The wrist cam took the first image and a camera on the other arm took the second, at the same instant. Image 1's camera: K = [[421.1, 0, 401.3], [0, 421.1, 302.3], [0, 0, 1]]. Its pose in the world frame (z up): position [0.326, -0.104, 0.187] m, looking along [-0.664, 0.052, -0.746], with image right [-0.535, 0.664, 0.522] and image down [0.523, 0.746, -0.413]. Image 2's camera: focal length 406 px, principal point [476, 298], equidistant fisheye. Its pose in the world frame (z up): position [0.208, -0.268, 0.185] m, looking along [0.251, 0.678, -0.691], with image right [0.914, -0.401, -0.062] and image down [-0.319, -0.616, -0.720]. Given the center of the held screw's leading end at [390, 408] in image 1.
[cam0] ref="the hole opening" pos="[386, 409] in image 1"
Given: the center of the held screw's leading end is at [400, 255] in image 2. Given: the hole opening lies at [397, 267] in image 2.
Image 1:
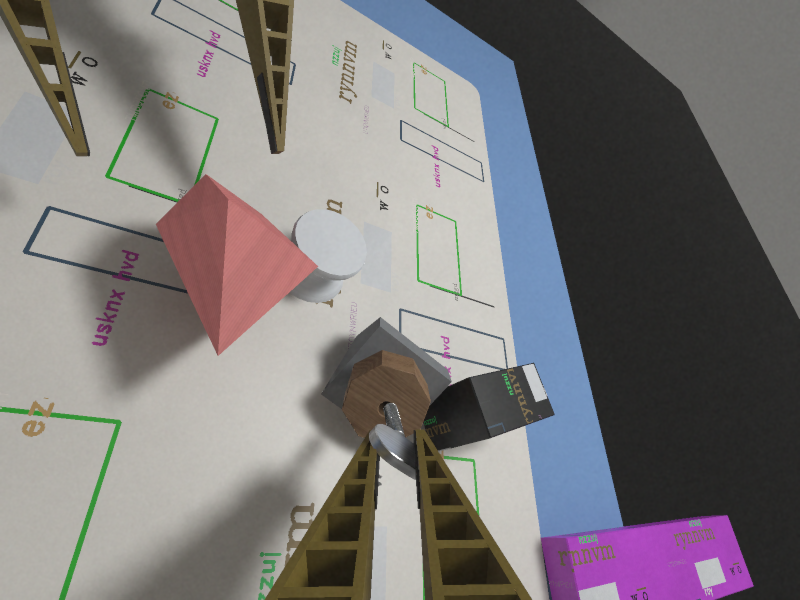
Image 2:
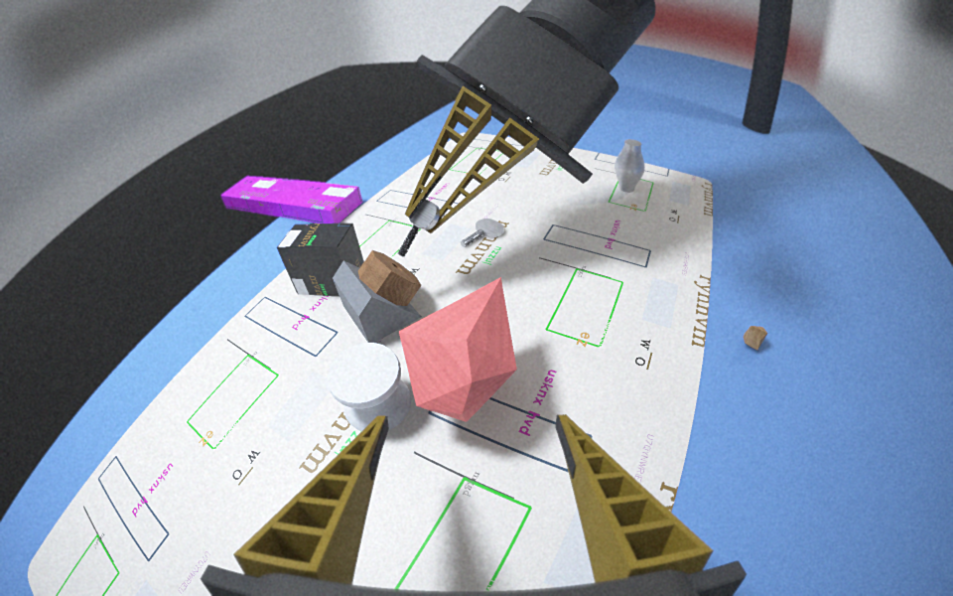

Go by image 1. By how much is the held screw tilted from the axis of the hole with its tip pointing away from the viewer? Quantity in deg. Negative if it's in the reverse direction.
0
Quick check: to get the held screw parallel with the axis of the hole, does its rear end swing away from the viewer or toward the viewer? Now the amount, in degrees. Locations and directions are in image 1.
0 degrees
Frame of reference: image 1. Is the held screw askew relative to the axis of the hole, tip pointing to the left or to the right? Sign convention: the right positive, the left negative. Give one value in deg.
-6
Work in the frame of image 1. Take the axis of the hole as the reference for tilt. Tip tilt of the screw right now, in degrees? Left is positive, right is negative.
+6°
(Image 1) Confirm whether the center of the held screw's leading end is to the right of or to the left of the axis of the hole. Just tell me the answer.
Right
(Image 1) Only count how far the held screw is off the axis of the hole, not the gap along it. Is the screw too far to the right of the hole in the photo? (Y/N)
Y
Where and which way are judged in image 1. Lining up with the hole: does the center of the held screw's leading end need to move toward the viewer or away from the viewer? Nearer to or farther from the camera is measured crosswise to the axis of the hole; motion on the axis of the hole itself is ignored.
Away
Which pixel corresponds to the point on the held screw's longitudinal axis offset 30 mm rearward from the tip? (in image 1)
[400, 452]
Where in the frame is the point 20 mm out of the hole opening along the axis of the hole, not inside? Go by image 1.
[386, 435]
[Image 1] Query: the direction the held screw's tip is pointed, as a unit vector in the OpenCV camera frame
[-0.14, -0.26, 0.95]
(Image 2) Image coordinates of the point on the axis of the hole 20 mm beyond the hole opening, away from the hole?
[415, 241]
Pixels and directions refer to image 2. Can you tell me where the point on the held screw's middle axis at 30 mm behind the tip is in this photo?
[424, 213]
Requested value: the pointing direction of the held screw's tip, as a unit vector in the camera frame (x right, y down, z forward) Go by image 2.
[-0.50, 0.86, 0.13]
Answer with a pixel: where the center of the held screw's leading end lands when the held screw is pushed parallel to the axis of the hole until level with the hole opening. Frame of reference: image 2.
[393, 265]
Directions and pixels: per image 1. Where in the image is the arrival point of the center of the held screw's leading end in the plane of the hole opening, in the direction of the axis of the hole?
[390, 399]
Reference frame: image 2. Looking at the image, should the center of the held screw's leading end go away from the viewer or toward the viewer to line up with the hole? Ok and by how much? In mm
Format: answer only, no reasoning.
Away, 4.4 mm
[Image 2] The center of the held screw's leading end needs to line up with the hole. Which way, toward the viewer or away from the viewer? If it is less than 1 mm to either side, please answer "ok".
Away
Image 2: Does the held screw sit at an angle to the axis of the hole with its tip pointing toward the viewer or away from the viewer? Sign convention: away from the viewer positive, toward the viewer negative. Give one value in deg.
-1
